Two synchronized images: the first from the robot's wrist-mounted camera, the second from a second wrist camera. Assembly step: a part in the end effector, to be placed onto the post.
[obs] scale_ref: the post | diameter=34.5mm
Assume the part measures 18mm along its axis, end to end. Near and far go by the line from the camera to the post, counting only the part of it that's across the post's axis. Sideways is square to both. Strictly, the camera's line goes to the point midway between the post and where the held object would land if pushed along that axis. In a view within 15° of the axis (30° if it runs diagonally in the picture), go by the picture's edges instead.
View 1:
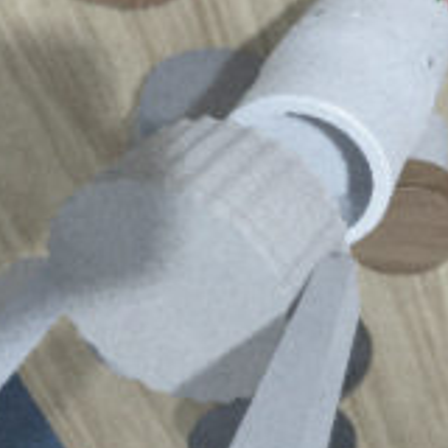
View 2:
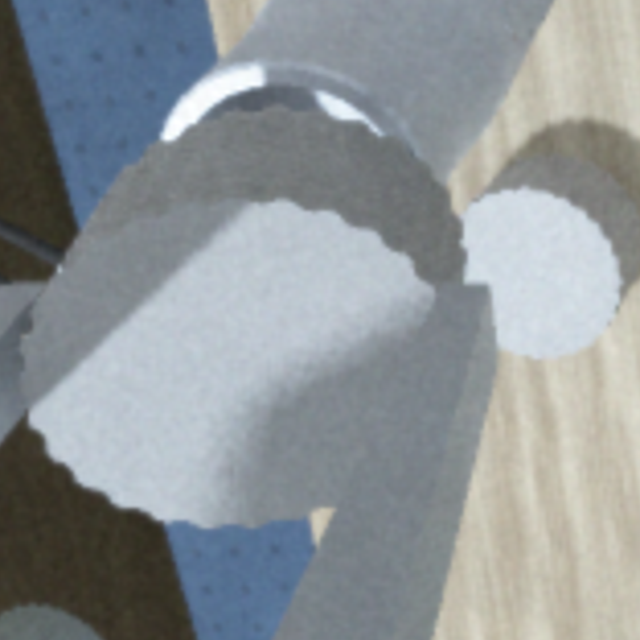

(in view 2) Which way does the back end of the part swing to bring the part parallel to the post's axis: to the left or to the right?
Left
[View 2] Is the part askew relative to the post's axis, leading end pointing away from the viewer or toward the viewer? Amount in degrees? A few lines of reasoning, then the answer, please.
If it were straight, the part would be seen about 44° from end-on
It's seen about 37° from end-on
Its back end leans 44 - 37 = 7° toward the viewer, so its leading end points away from the viewer
=> Away, 7°
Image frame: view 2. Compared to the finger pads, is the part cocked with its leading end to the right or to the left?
Left
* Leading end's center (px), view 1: x=238, y=223
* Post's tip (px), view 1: x=297, y=179
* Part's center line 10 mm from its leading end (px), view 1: x=199, y=262
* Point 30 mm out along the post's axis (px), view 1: x=229, y=292
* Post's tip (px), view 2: x=293, y=182
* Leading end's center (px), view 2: x=283, y=262
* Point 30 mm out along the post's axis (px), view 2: x=168, y=351
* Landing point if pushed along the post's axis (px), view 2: x=333, y=188
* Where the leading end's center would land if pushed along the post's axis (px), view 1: x=270, y=174
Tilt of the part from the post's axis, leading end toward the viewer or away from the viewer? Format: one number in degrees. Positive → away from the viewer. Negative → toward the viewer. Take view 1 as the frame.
-7
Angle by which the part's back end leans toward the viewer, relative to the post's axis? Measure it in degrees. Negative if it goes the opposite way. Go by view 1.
-7
